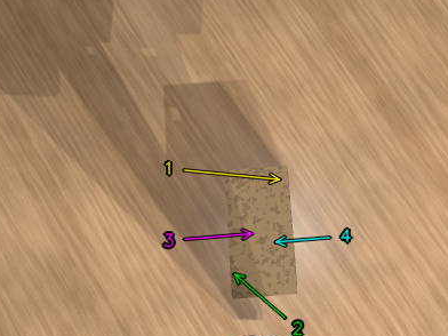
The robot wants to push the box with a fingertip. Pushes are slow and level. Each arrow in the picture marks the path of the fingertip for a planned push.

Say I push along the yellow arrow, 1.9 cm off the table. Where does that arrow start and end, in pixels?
From (184, 170) to (279, 179)

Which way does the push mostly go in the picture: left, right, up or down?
right

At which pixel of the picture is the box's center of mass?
(262, 231)

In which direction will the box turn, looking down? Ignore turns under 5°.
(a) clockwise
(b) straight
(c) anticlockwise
a
